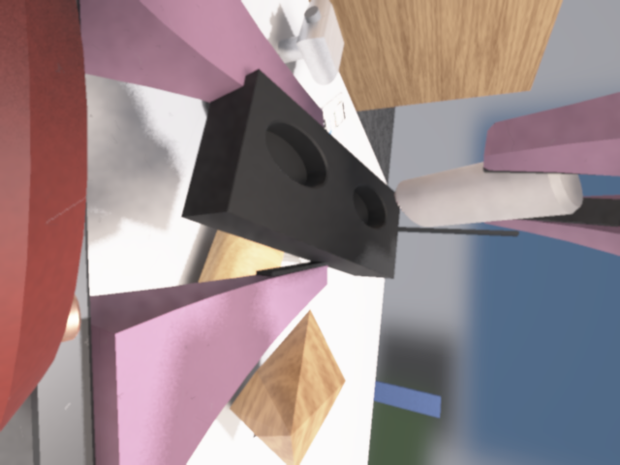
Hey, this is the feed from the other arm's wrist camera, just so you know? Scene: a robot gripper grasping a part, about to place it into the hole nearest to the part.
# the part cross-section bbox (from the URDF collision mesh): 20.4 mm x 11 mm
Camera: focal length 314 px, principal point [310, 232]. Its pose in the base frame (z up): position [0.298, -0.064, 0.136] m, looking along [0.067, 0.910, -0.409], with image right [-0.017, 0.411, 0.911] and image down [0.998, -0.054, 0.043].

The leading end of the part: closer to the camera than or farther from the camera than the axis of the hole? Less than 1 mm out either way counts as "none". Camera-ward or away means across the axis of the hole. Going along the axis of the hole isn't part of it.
closer
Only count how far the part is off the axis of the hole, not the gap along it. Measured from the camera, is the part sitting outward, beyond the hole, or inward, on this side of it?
Inward
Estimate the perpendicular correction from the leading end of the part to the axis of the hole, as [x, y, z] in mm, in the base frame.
[-0.7, 6.5, 1.6]
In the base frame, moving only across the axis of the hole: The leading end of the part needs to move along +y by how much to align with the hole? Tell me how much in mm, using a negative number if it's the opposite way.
6.5
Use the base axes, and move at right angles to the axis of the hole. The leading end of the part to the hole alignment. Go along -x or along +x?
-x
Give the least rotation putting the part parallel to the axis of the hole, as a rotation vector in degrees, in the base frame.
[-11, 3, 0]
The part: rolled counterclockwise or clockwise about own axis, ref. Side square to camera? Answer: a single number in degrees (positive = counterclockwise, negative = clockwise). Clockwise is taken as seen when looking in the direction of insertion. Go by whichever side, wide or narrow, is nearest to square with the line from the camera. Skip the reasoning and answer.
-24
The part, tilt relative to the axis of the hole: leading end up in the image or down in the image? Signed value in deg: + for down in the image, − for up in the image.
4
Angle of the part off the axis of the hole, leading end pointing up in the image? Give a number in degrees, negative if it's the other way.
-4
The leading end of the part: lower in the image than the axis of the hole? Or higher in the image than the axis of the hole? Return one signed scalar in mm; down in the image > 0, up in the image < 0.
0.3
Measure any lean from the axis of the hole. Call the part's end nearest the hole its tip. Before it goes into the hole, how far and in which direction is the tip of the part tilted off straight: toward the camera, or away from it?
11° away from the camera
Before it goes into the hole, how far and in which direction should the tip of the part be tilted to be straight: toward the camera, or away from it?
11° toward the camera
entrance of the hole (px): [371, 207]
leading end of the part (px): [415, 204]
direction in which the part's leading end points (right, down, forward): [-0.63, 0.07, 0.77]
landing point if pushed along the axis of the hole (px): [361, 209]
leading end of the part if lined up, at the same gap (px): [423, 202]
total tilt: 12°
